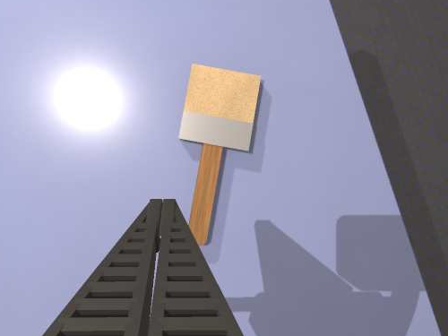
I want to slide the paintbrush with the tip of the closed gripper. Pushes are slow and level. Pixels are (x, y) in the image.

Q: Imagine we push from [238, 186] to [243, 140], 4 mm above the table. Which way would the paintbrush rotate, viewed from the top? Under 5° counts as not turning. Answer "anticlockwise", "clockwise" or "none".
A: anticlockwise
